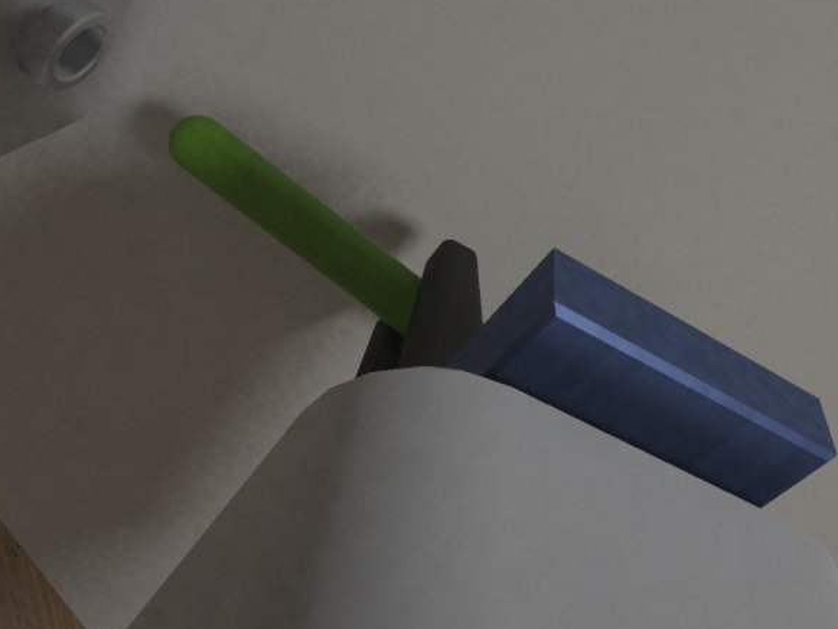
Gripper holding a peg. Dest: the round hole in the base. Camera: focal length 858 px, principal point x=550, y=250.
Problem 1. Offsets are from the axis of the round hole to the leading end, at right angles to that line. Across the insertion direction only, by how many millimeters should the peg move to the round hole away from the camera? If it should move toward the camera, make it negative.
+0.6 mm
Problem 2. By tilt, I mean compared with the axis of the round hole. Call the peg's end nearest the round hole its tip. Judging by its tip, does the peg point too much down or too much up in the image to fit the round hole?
up
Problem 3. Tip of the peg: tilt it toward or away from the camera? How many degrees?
Away, 2°
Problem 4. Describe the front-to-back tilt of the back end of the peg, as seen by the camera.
Leaning away from the camera
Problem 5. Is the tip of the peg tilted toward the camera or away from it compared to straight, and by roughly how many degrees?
Toward the camera, 2°
